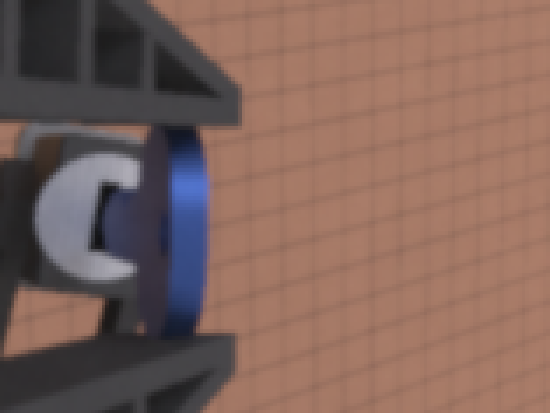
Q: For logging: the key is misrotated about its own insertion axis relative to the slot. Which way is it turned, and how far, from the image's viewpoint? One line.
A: counterclockwise 8 degrees
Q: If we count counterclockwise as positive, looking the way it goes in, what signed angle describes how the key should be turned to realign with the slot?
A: -8°
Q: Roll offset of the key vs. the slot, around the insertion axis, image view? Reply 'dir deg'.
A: ccw 8
